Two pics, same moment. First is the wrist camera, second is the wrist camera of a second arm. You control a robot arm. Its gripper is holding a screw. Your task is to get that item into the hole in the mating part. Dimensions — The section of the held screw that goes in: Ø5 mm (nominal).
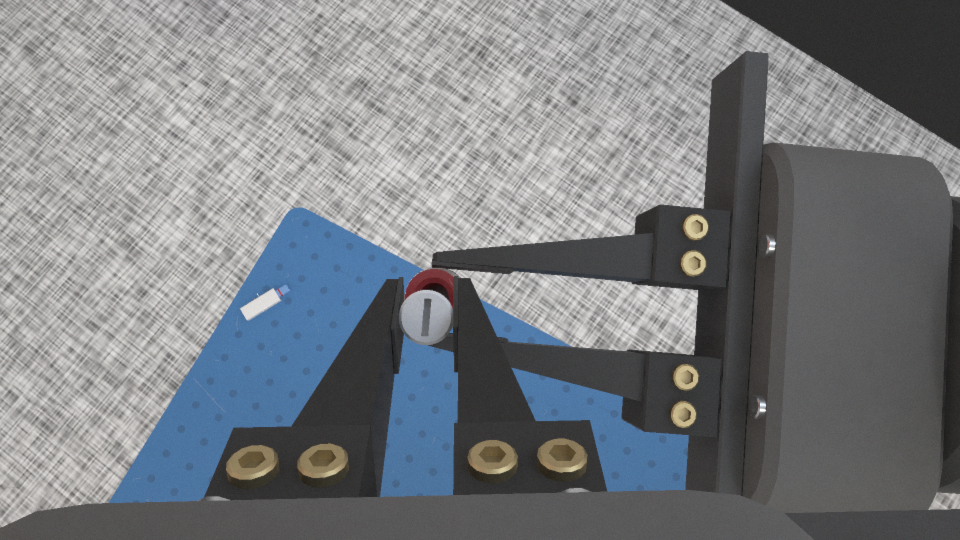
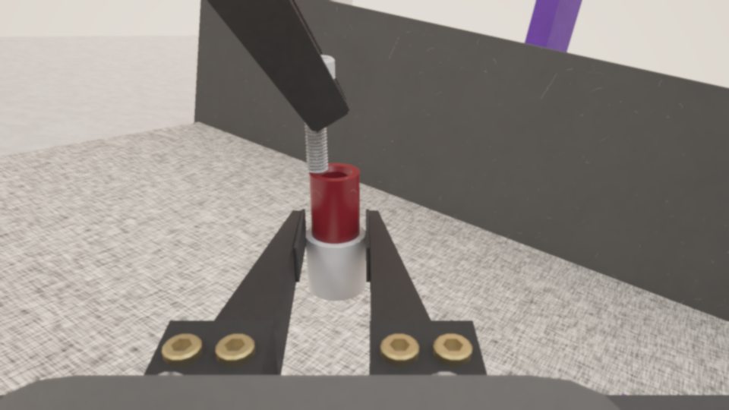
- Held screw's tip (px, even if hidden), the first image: [432, 316]
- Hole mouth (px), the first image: [433, 297]
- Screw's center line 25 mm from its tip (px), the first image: [426, 317]
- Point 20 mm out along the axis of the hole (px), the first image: [428, 294]
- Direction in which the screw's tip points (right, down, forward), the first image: [-0.02, 0.05, 1.00]
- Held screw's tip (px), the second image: [317, 169]
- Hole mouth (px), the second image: [334, 171]
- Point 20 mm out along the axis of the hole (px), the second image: [332, 87]
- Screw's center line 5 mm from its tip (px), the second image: [316, 149]
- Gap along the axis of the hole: 0.6 mm
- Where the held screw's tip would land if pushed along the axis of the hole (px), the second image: [317, 172]
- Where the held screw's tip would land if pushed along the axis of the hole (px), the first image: [432, 316]
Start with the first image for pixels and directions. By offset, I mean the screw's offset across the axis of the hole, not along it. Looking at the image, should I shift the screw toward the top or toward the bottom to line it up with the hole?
Shift it toward the top of the image.
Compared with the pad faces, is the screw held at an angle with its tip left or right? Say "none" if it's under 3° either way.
none
